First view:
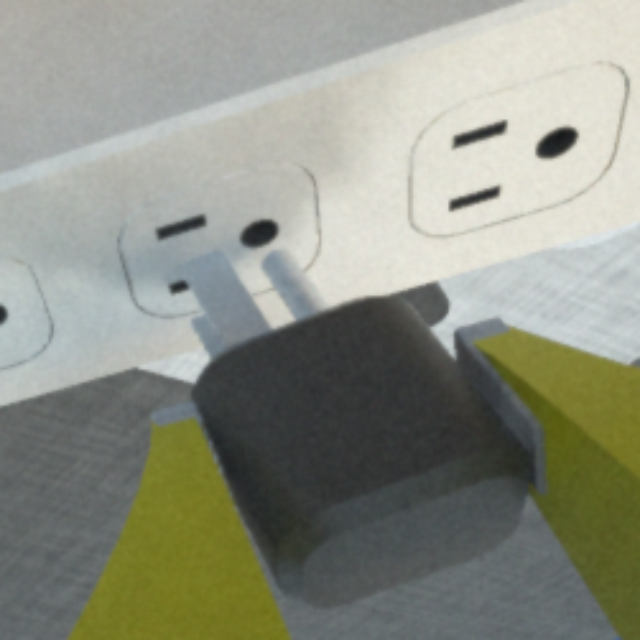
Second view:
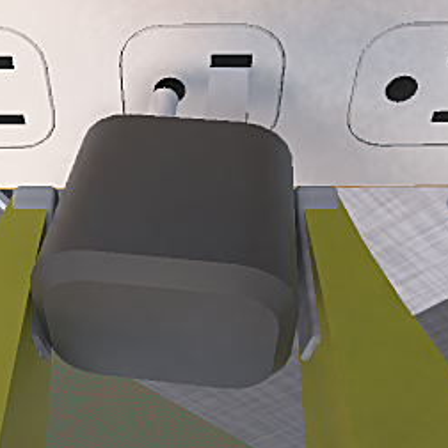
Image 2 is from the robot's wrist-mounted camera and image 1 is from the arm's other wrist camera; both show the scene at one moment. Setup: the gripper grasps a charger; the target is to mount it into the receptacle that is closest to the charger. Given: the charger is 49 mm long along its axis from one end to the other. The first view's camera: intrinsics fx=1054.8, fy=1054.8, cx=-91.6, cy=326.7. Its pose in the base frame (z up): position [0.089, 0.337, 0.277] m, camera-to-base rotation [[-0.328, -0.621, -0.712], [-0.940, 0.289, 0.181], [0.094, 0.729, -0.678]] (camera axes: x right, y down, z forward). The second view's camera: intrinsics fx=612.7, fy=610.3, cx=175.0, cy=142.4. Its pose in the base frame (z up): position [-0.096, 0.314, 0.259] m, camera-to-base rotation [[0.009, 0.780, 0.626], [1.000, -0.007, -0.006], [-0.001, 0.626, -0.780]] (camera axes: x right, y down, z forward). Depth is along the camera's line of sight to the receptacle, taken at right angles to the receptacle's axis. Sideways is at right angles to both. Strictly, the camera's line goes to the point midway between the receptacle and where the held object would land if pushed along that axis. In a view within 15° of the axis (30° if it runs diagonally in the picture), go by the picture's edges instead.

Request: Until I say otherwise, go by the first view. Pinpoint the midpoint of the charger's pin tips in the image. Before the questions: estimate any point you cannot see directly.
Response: (237, 273)

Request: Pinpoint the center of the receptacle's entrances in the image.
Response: (220, 245)

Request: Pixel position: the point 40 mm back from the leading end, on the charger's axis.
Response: (374, 487)

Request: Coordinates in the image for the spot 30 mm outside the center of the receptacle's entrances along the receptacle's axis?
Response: (287, 399)

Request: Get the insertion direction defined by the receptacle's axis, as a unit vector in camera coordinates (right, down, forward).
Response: [-0.09, -0.73, 0.68]

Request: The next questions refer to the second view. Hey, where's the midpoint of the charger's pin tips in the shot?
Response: (198, 99)

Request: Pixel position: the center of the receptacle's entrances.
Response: (201, 90)

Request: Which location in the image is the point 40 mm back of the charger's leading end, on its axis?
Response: (169, 279)

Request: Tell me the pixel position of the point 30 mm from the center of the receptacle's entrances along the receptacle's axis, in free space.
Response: (208, 205)

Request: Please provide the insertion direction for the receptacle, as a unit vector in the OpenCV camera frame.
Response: [0.00, -0.63, 0.78]

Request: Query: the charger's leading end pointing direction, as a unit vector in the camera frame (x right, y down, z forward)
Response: [0.12, -0.62, 0.78]

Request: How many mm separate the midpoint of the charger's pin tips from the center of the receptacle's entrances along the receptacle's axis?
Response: 5 mm

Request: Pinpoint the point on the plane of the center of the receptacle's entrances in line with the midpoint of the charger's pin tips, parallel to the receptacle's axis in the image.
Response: (197, 84)

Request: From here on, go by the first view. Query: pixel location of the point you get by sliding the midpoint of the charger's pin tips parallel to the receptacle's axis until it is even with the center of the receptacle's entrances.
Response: (226, 250)

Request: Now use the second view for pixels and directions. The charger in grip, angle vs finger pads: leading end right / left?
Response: Right

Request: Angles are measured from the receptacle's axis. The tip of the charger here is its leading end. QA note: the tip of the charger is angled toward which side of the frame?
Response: Right

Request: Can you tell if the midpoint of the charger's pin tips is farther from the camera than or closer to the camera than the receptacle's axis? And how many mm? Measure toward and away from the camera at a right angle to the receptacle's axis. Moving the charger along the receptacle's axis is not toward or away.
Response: Closer, 1 mm

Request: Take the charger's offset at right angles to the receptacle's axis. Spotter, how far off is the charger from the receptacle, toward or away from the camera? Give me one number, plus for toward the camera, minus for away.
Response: +1 mm

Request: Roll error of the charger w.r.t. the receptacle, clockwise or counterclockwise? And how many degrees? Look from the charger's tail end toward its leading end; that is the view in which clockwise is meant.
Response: Clockwise, 1°

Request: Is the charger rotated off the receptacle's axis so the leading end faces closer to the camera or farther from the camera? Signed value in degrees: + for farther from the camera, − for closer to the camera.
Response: 1

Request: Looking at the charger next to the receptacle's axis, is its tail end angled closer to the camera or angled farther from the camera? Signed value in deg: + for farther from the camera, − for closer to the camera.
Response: -1

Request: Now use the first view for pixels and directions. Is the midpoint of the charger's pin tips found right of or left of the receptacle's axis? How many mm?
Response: Right, 1 mm
